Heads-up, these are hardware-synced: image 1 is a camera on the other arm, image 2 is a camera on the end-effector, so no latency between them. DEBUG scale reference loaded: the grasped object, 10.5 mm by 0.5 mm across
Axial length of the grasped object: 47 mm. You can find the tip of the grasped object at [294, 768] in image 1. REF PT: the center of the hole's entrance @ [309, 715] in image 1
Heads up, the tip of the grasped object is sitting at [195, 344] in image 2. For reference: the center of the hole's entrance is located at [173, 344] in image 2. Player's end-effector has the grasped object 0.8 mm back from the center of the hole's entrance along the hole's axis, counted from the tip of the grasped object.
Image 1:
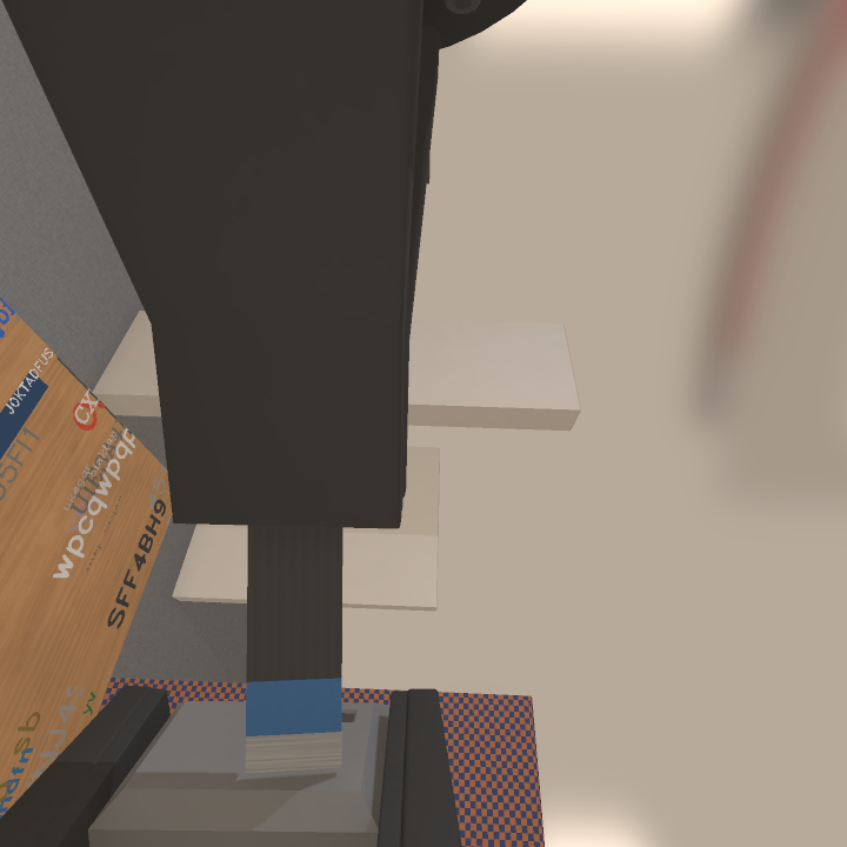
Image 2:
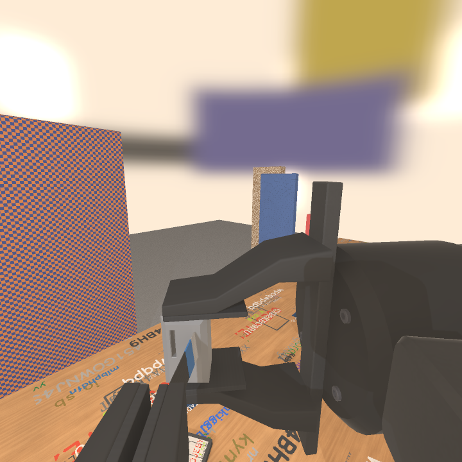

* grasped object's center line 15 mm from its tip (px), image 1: [295, 634]
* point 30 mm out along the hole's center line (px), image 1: [303, 494]
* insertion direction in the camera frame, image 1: [-0.01, 0.99, 0.13]
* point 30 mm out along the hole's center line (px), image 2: [145, 423]
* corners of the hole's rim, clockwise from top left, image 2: [169, 330], [174, 330], [176, 357], [171, 357]
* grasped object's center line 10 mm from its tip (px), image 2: [186, 364]
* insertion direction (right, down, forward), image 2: [0.01, -0.23, 0.97]
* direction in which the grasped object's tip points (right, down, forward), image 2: [0.15, -0.23, 0.96]
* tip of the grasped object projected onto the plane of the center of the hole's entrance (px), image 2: [195, 343]
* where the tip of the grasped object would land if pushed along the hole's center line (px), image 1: [294, 775]
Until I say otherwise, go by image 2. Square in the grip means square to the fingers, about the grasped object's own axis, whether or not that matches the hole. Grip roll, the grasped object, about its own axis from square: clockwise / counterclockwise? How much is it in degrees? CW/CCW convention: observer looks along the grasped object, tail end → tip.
5° counterclockwise
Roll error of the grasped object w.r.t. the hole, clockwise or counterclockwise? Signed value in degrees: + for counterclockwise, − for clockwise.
+5
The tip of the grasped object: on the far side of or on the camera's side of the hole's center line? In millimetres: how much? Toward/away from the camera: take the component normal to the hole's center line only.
2.9 mm to the camera's side
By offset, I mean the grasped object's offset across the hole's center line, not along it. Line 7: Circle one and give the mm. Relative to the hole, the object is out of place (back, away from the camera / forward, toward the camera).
Forward, toward the camera, 2.9 mm
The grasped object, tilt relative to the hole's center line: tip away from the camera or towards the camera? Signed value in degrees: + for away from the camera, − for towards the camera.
-3
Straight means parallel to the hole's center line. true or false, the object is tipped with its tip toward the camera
true
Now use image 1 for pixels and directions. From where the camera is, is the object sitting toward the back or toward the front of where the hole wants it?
front
